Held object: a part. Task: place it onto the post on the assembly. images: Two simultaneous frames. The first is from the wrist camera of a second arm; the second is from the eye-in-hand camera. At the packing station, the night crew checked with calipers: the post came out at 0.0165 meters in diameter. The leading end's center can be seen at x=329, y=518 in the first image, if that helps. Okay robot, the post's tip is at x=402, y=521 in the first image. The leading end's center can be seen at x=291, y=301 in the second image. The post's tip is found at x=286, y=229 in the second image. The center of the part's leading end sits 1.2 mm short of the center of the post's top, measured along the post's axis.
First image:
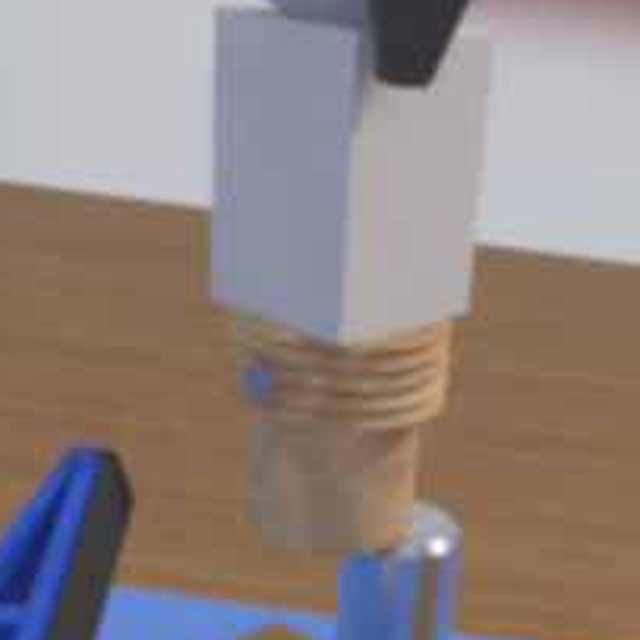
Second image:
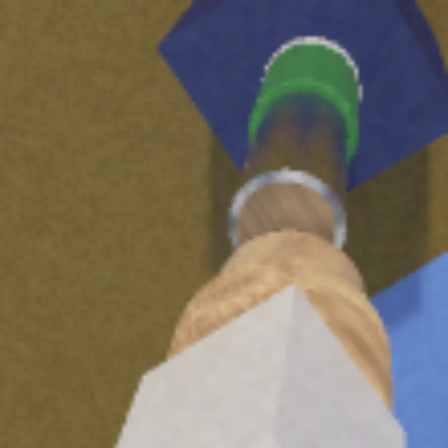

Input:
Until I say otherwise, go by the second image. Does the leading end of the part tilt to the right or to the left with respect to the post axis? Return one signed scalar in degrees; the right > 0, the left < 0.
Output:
0
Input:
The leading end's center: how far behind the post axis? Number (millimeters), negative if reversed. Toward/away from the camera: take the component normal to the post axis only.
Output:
10.2
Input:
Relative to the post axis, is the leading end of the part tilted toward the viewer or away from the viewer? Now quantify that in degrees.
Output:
0°
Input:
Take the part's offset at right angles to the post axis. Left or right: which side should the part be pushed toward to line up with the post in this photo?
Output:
left
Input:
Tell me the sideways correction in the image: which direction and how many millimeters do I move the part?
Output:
Left, 2.2 mm
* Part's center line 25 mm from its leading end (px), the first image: x=339, y=343
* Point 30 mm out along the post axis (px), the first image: x=421, y=314
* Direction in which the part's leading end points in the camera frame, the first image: [-0.10, 0.91, 0.40]
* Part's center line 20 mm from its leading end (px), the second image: x=281, y=365
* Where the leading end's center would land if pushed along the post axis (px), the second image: x=291, y=298
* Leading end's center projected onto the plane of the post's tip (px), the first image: x=329, y=526
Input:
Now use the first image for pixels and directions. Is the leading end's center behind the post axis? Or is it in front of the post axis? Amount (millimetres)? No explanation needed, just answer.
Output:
3.2 mm in front
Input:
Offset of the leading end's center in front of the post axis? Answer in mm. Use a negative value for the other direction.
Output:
3.2
